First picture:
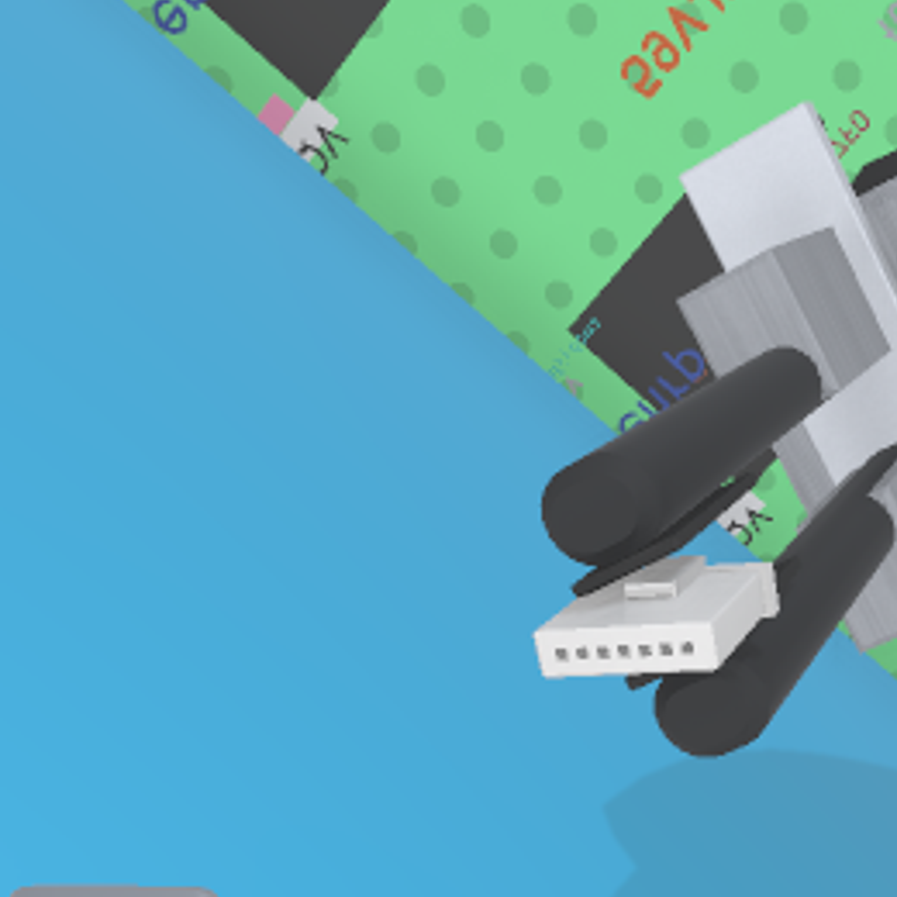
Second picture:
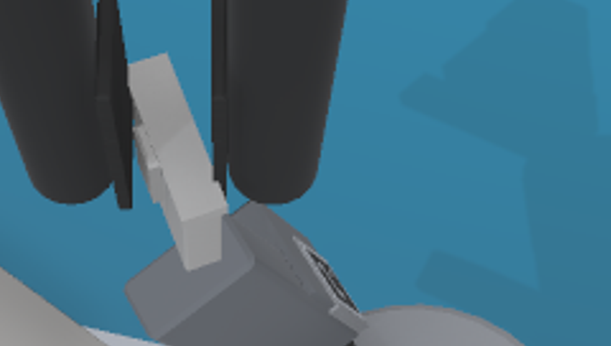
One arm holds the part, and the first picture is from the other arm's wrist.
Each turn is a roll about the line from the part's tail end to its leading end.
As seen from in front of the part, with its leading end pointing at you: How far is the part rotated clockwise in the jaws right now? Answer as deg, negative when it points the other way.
21
